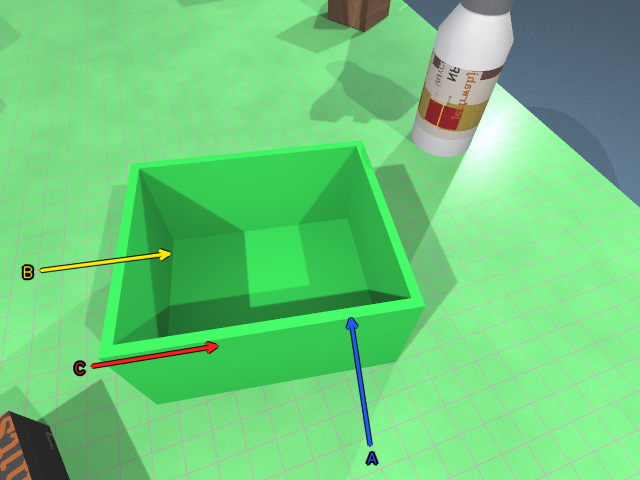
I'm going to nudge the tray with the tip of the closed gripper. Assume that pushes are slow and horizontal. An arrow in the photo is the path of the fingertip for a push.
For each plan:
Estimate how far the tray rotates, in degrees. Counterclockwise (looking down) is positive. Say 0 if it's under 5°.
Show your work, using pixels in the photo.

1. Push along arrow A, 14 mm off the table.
Center of mass: (266, 271)
Path: (370, 444) to (350, 319)
Looking along the push, its line passes 39 mm right of the center of mass.
Pushing on the right turns it counterclockwise.
Answer: 29
